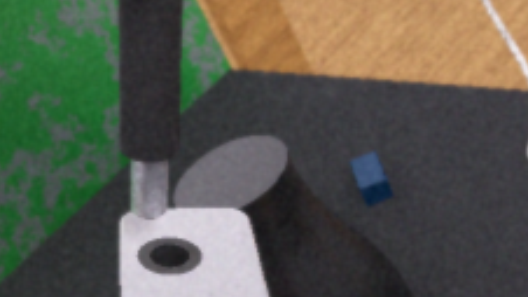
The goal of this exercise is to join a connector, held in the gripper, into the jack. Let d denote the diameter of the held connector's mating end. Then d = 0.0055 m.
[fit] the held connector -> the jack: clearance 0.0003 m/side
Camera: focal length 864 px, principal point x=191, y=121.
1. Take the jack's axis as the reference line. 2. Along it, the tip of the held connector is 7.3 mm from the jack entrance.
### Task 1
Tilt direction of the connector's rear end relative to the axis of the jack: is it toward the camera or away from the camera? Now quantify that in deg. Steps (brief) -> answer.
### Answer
Tip at x=148, y=212
30 mm back along its center line: x=150, y=24
If it were straight, that would be at x=150, y=24
The difference has a component of 0.0 px toward the camera
At about 2.48 px/mm, that's 0.0 / 2.48 = 0.0 mm
Its rear end leans asin(0.0 / 30) = 0° that way
Final answer: 0°
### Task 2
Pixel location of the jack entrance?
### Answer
x=169, y=255
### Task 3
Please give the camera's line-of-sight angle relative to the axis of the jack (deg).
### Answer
55°
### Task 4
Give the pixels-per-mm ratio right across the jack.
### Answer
6.5
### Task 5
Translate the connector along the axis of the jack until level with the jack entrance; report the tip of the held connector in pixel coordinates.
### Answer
x=148, y=252
